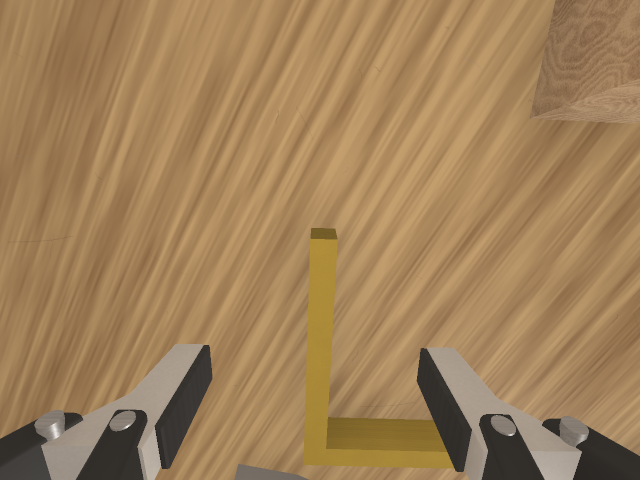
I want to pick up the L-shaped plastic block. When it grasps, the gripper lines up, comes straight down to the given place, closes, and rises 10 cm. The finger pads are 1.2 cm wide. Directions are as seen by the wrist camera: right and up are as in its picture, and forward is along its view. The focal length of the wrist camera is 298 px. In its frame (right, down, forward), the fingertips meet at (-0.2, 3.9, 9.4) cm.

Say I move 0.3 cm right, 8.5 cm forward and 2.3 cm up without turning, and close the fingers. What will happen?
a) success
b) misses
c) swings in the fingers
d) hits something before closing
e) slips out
a

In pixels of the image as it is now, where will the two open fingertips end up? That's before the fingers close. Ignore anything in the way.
(267, 265) and (376, 266)

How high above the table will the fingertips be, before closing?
1.2 cm

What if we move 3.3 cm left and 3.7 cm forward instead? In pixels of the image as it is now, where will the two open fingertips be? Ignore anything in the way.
(166, 328) and (315, 330)

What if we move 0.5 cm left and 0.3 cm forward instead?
(200, 357) and (400, 360)

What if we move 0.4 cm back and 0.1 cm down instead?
(206, 371) and (422, 374)

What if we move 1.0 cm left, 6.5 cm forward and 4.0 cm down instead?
(236, 387) and (359, 388)
